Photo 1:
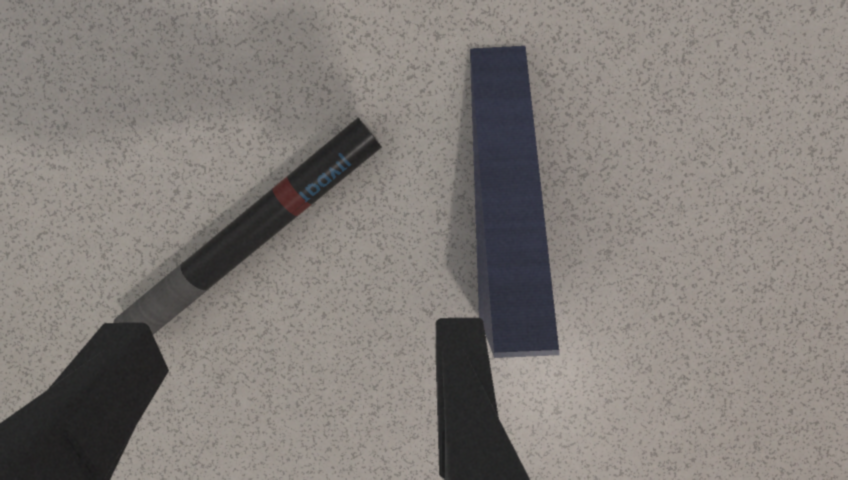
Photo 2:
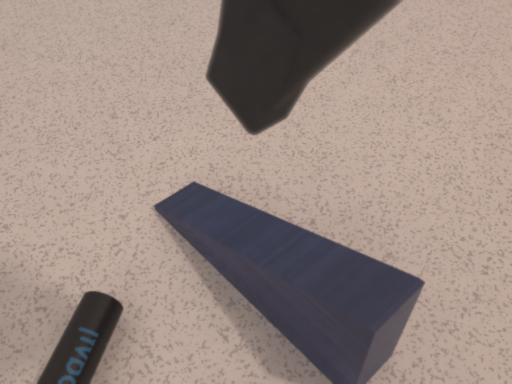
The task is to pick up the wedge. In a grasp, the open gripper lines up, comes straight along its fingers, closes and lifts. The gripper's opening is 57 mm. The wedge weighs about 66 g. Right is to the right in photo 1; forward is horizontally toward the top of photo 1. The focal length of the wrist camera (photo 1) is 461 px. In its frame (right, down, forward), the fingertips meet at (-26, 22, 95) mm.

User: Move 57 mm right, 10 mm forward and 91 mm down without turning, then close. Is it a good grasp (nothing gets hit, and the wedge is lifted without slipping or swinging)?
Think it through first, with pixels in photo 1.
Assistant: Open fingertips: (430, 240) and (574, 238)
Their height above the table: 26 mm
Way in: clear.
The fingers overlap it by 18 mm from their tips.
Width at the pads: 23 mm
Once gripped, the pads press on it head-on.
Weight: about 66 g
Center of mass: (508, 230)
The pads can hold that.
Answer: Yes

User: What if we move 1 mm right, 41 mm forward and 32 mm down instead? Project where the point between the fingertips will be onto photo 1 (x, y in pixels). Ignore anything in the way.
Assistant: (329, 154)

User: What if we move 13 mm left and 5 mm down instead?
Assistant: (243, 337)
